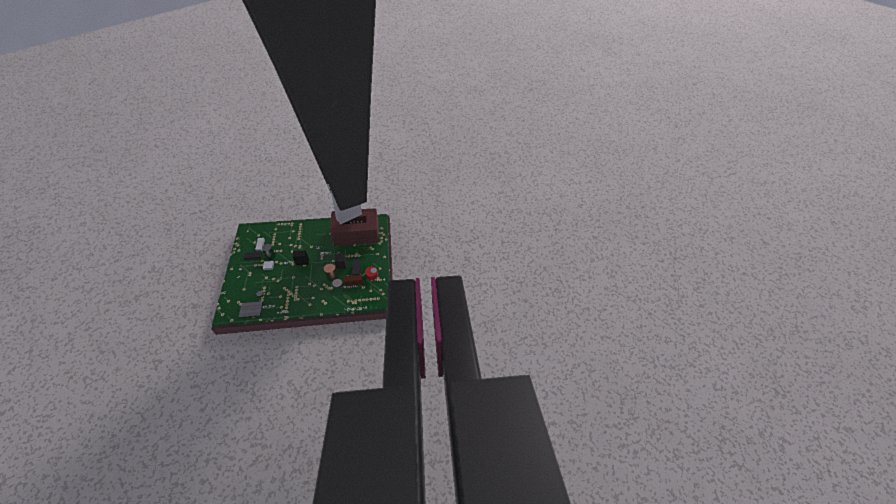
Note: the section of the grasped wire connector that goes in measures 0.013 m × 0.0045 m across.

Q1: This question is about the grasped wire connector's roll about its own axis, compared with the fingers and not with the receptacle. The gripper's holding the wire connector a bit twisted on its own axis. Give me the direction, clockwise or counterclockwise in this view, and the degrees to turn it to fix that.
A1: Clockwise, 10°
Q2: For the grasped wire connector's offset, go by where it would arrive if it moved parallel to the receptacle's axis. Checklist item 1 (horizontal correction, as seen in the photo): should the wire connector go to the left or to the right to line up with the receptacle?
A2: Right
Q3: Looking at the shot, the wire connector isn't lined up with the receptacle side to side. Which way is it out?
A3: Left
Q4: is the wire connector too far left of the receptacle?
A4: yes
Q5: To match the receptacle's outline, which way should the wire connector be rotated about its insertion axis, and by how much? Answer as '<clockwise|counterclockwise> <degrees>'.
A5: clockwise 32
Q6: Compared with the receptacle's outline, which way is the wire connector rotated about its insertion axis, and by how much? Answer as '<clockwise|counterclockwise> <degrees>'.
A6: counterclockwise 32
